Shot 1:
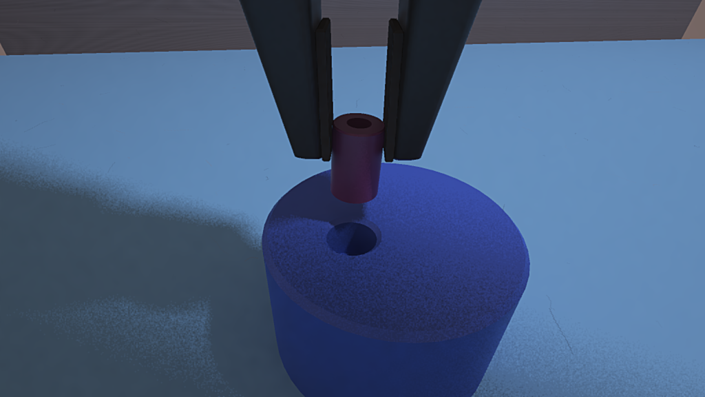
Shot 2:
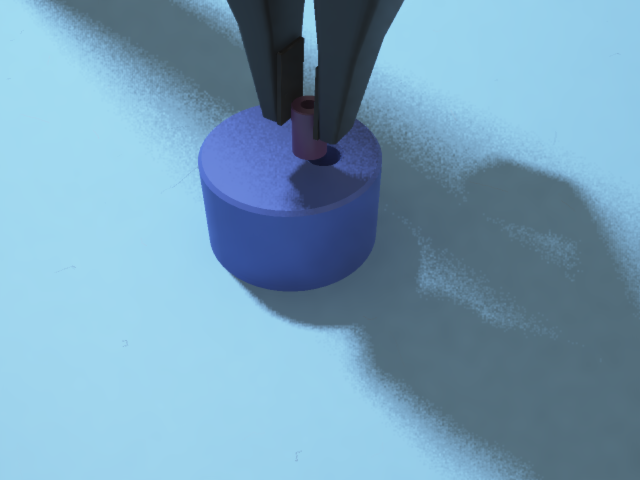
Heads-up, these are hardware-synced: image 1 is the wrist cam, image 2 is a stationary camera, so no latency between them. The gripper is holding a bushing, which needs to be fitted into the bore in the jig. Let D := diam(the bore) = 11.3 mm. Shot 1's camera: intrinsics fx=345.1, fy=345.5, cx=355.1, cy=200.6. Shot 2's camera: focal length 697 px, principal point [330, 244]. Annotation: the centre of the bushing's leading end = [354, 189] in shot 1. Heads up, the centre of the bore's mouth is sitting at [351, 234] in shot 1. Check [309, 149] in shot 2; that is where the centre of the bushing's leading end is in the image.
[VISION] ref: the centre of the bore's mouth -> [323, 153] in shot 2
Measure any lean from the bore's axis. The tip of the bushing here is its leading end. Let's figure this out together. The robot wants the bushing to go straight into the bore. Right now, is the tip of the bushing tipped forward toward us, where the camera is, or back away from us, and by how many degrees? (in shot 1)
Back away from us, 2 degrees.

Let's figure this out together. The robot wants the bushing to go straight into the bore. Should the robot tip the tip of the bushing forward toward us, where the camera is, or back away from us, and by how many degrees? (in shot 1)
Forward toward us, 2 degrees.

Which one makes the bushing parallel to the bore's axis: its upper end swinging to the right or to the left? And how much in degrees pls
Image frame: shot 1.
left, 1°

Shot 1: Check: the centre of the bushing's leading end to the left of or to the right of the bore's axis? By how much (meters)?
right, 0.0001 m

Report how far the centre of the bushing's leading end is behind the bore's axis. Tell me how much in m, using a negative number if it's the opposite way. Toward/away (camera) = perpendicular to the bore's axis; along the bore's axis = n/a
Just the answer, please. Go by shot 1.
0.0082
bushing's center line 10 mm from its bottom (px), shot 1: [357, 150]
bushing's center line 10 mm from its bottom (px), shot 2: [309, 122]
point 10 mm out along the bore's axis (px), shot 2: [323, 128]
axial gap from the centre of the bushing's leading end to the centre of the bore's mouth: 0.0067 m
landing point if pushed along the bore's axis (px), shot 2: [309, 166]
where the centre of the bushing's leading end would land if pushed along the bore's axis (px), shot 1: [353, 212]

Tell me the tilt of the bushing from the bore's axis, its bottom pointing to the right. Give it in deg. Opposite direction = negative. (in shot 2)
0
